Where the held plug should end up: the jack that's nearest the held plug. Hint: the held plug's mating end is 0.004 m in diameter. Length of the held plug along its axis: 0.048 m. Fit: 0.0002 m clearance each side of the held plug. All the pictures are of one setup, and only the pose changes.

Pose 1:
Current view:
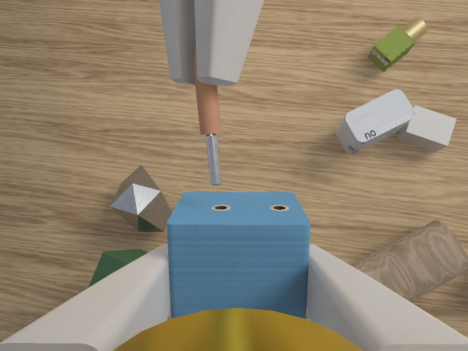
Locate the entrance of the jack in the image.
(221, 207)
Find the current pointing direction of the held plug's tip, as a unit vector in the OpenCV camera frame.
[0.09, 0.99, 0.12]

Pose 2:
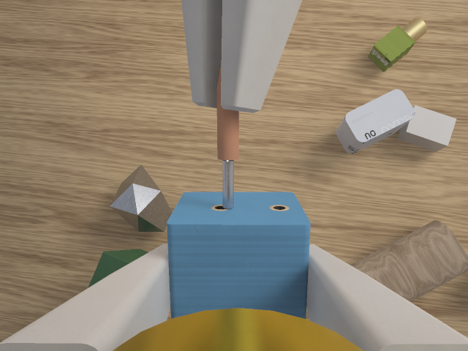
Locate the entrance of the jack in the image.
(221, 207)
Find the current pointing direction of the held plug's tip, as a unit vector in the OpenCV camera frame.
[0.00, 0.98, 0.22]

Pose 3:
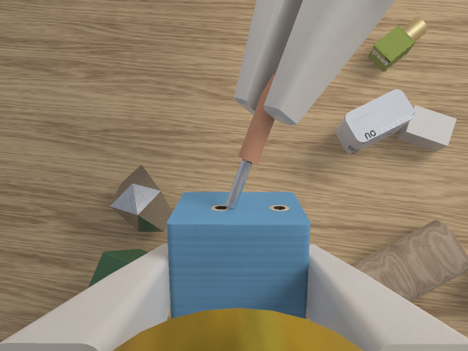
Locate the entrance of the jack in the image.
(221, 207)
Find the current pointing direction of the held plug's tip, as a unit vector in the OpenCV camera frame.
[-0.35, 0.93, 0.09]

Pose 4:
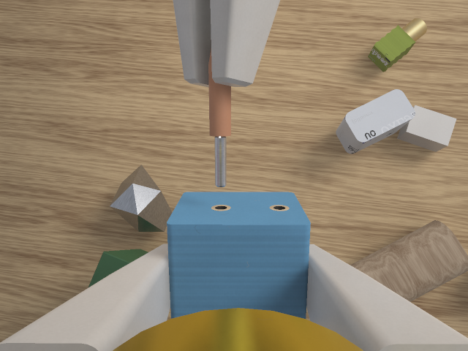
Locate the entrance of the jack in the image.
(221, 207)
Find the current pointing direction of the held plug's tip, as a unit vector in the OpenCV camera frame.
[0.00, 0.98, 0.22]

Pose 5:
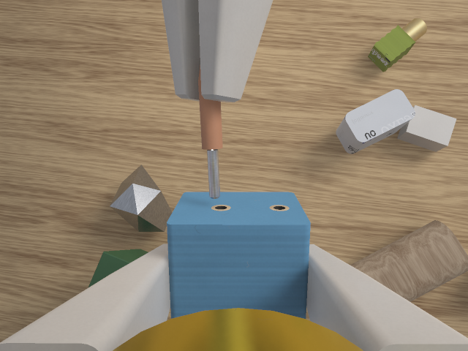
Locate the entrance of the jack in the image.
(221, 207)
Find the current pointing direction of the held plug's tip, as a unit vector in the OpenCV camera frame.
[0.04, 0.98, 0.17]

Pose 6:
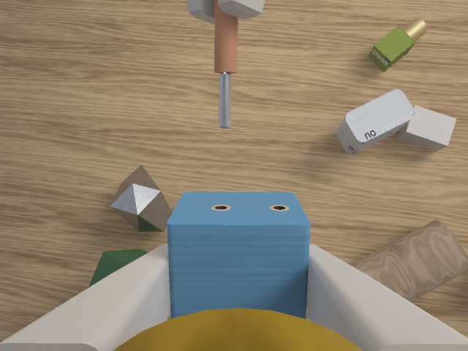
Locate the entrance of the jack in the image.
(221, 207)
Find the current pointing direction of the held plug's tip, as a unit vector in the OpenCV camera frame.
[-0.02, 0.98, 0.20]

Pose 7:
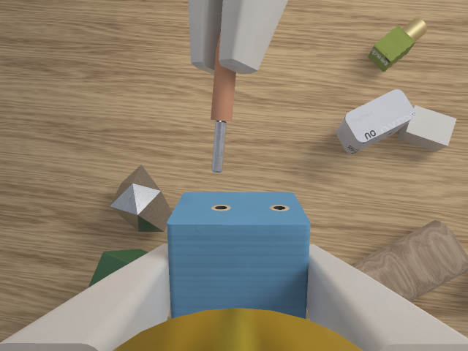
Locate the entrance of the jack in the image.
(221, 207)
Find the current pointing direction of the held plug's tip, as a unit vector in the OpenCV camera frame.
[-0.09, 0.99, 0.14]

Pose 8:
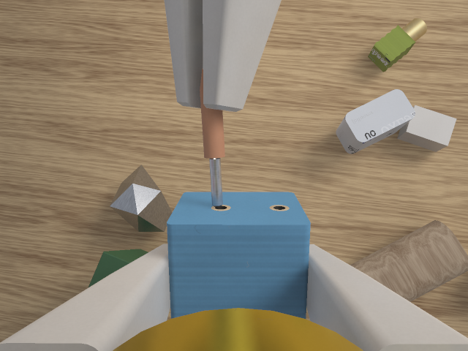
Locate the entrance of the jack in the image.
(221, 207)
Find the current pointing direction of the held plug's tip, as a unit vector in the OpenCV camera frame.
[0.05, 0.98, 0.19]
